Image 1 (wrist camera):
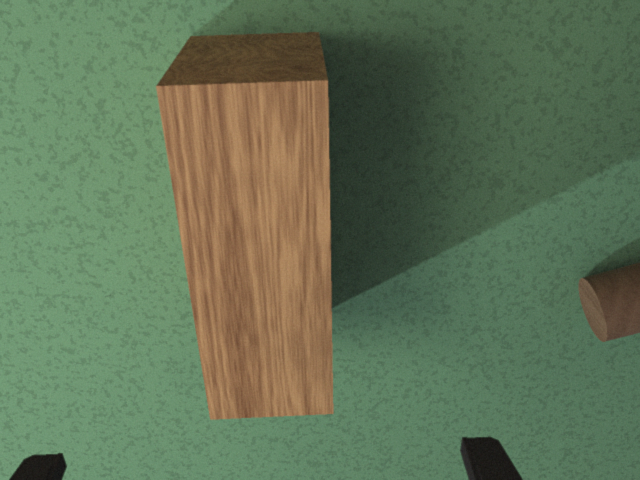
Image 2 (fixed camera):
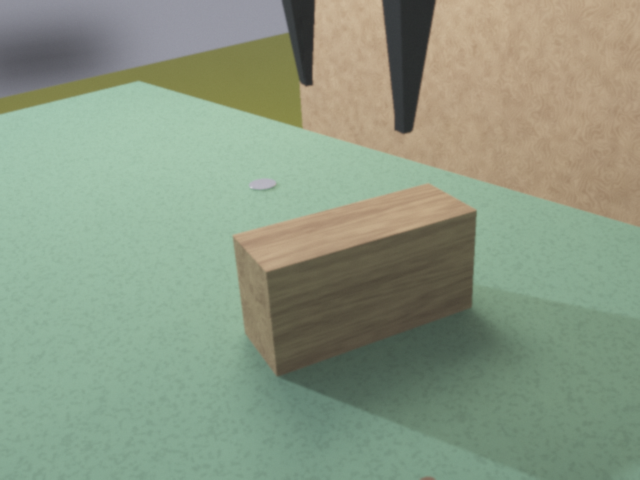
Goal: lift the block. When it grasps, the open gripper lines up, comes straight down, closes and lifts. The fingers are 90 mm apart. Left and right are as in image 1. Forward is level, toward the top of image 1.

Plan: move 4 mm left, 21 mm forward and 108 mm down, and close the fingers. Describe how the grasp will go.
It's held firmly, and lifts cleanly.
